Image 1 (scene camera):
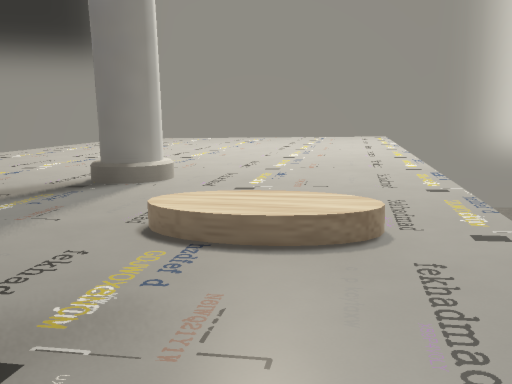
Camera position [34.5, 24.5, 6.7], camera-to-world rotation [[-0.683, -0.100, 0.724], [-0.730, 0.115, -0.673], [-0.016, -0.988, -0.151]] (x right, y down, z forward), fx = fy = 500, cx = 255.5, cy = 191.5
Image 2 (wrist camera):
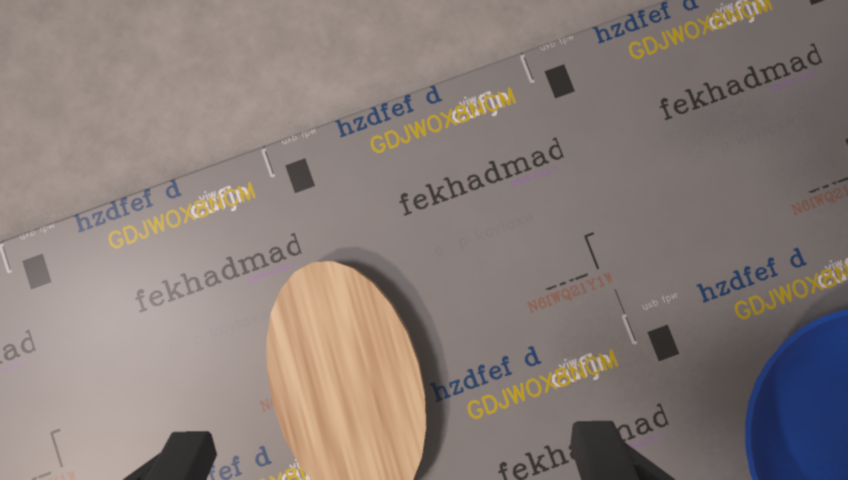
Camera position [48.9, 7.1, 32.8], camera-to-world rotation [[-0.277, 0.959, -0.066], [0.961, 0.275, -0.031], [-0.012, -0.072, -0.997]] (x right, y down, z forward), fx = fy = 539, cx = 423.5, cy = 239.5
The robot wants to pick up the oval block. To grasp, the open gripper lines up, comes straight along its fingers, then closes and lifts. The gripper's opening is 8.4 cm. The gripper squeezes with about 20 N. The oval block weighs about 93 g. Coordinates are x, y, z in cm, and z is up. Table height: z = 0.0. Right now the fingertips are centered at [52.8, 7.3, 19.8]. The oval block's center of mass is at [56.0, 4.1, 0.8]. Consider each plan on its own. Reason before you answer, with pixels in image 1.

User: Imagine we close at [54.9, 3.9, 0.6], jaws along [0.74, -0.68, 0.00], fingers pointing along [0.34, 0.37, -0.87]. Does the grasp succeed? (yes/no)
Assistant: Open fingertips: [274, 206] and [281, 236]
Their height above the table: 0.6 cm
Way in: a finger hits the oval block at [289, 191].
Answer: no

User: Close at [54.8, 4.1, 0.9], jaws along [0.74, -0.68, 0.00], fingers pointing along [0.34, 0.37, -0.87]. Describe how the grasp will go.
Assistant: Open fingertips: [273, 202] and [280, 230]
Their height above the table: 0.9 cm
Way in: a finger hits the oval block at [284, 191].
Answer: A finger hits the oval block on the way in.
